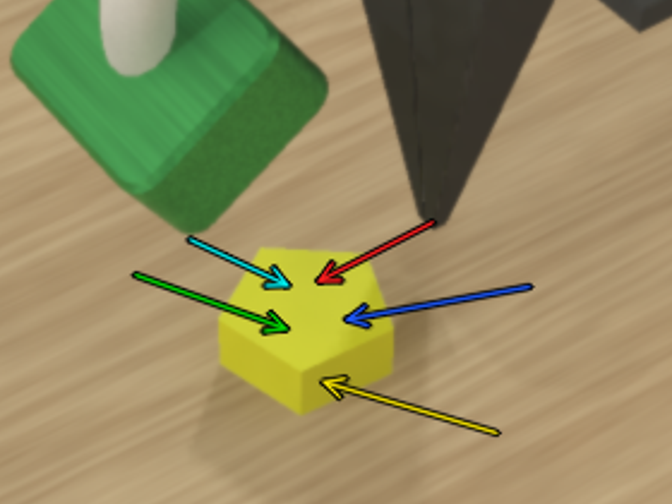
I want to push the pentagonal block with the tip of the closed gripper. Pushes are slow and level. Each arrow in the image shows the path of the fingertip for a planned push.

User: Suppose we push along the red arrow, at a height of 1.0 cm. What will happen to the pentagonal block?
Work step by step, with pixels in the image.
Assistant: The push goes from [432, 222] to [319, 280].
In the image, it goes mostly left.
The center of mass is at [308, 325]. Projected to the push's height, it's at [308, 318].
The push's line passes above the center of mass.
Pushing left, above the center of mass, turns it counterclockwise.
Answer: It slides, and turns counterclockwise by about 10° (seen from above).
